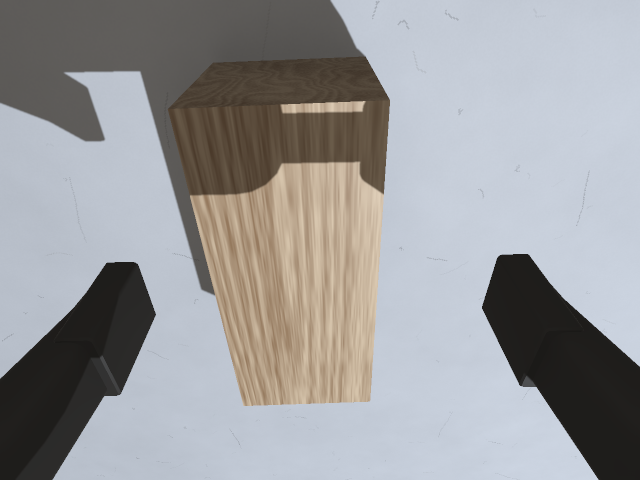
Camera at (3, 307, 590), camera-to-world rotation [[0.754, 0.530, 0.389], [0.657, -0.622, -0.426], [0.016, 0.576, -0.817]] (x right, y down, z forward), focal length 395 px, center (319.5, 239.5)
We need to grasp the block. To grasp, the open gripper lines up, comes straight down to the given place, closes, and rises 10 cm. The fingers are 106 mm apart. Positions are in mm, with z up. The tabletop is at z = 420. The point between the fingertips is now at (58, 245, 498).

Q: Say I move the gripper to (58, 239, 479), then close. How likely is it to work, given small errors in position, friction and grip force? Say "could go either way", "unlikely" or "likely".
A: could go either way

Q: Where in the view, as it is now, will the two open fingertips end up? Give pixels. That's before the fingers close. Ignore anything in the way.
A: (157, 264) and (454, 258)
